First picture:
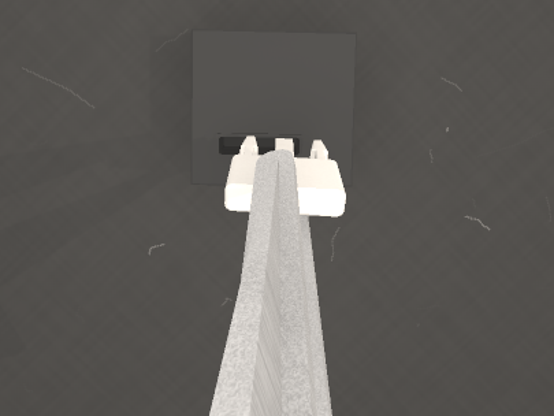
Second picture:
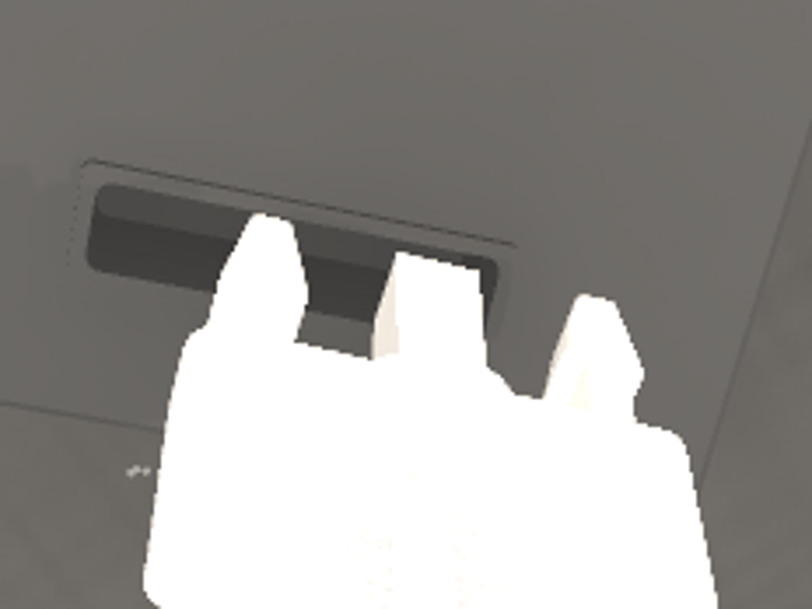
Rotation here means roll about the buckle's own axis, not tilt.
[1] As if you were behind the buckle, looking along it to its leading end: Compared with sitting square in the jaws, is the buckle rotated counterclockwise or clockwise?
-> Clockwise

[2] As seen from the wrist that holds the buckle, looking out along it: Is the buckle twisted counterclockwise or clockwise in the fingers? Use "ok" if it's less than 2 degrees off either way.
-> Clockwise

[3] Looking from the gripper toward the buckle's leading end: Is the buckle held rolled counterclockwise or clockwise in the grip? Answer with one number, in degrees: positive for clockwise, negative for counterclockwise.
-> 18

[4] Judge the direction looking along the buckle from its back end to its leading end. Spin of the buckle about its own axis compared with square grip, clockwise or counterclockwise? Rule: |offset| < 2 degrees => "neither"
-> Clockwise
